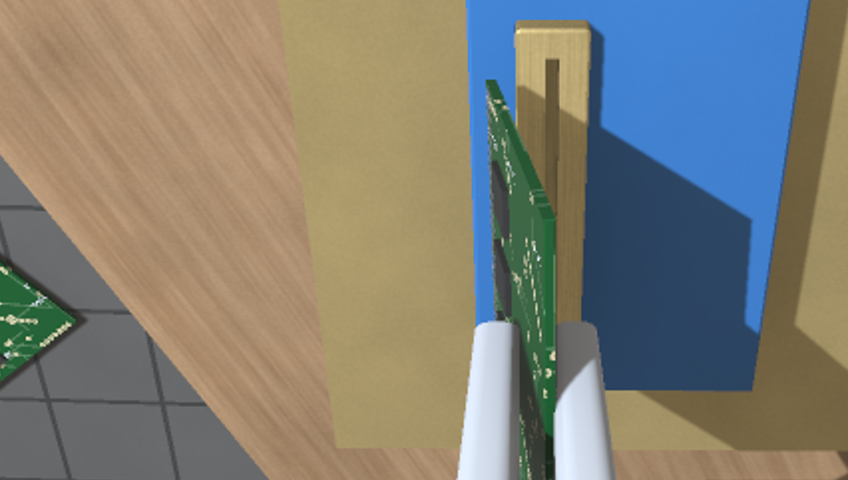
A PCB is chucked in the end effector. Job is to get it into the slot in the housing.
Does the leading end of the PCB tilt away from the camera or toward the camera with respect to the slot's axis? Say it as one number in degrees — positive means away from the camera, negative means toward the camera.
4

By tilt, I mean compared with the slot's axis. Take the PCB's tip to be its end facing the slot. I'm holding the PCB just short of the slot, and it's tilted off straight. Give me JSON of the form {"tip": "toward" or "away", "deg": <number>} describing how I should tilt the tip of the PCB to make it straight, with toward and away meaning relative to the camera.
{"tip": "toward", "deg": 4}

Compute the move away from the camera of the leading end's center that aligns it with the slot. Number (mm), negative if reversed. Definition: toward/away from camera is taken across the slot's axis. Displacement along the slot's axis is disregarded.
-0.3

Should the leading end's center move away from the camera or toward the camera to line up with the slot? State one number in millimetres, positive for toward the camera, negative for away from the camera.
0.3
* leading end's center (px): (496, 249)
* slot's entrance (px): (550, 221)
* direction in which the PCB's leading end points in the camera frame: [-0.18, -0.44, 0.88]
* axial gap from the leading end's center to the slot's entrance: 8.5 mm
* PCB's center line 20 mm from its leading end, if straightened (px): (492, 323)
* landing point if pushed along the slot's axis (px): (497, 222)
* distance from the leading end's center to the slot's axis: 9.5 mm
